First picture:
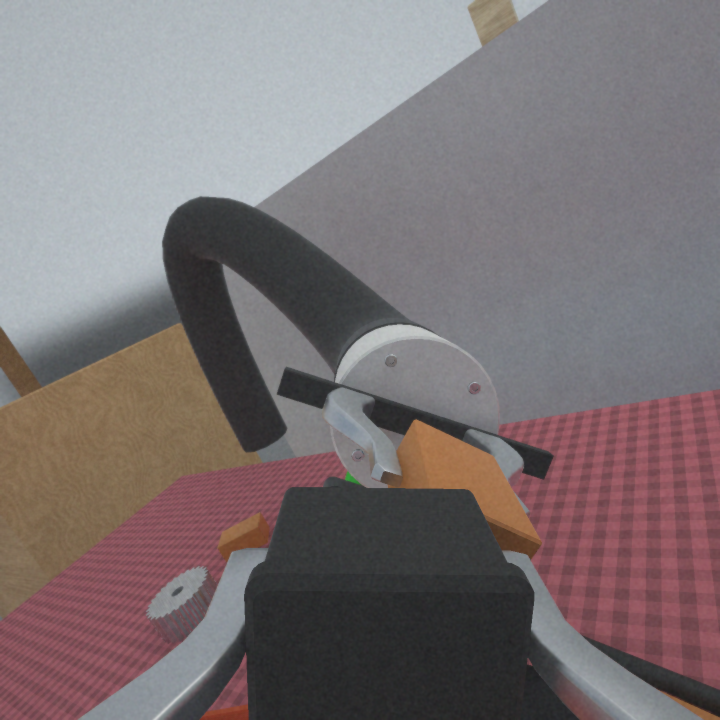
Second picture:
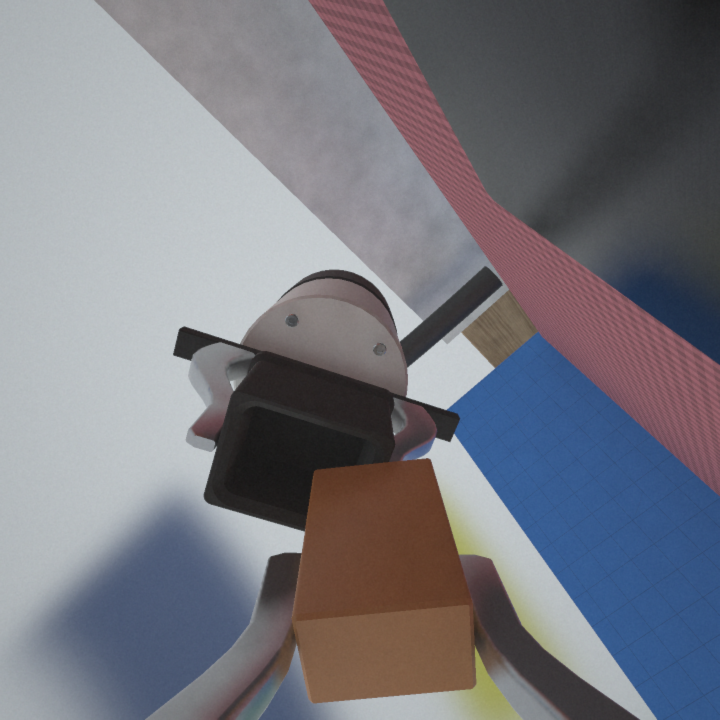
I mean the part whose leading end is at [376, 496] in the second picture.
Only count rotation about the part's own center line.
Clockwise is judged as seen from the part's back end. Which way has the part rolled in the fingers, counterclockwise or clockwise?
Counterclockwise
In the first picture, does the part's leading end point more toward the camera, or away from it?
Toward
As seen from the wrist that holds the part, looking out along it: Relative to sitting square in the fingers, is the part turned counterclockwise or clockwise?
Counterclockwise
